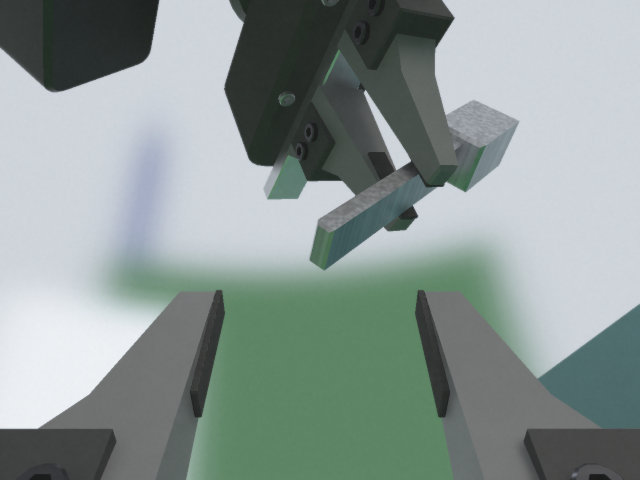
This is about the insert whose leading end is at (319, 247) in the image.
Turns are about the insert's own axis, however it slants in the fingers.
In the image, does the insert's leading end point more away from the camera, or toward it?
Toward
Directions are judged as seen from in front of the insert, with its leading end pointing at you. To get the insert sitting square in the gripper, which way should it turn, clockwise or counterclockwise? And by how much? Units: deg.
Clockwise, 16 degrees
